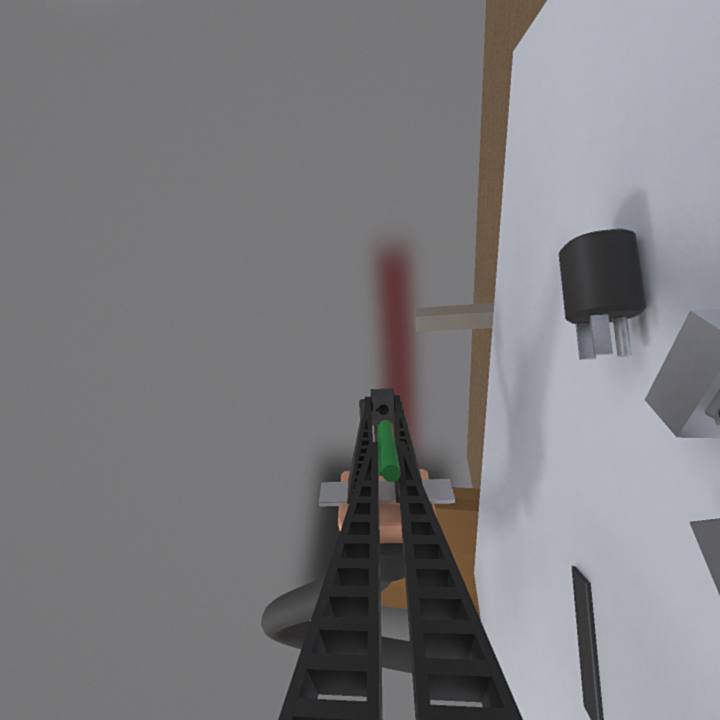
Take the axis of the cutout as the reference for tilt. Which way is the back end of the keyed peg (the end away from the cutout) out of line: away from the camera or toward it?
Toward it
